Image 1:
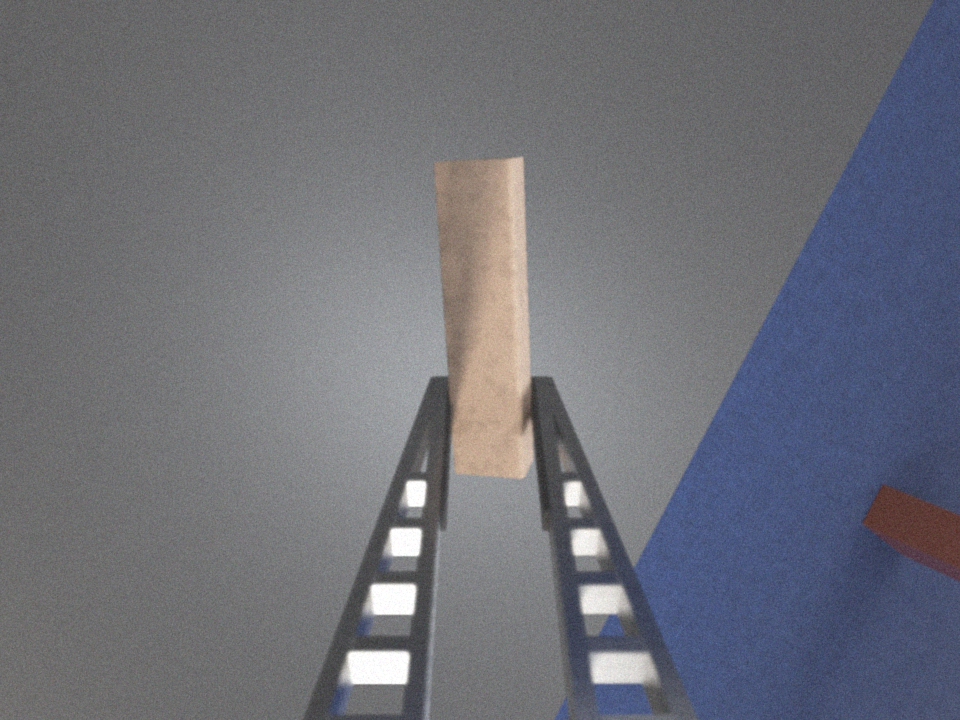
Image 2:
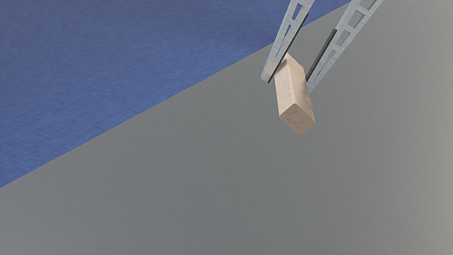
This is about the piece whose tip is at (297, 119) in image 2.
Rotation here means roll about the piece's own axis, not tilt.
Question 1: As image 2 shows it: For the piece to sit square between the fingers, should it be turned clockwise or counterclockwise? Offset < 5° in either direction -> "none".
counterclockwise
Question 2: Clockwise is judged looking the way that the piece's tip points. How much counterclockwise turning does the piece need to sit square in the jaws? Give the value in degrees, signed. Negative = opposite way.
-16
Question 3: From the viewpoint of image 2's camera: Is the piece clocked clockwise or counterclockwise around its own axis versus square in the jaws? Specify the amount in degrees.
clockwise, 16°
